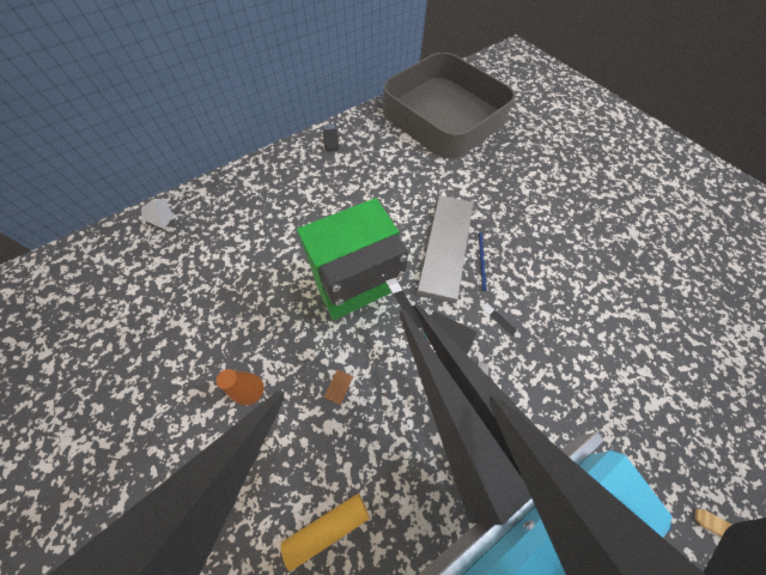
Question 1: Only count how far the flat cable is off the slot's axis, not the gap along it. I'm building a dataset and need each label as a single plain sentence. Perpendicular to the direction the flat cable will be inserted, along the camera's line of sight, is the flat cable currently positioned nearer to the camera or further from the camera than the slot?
It is positioned nearer to the camera.
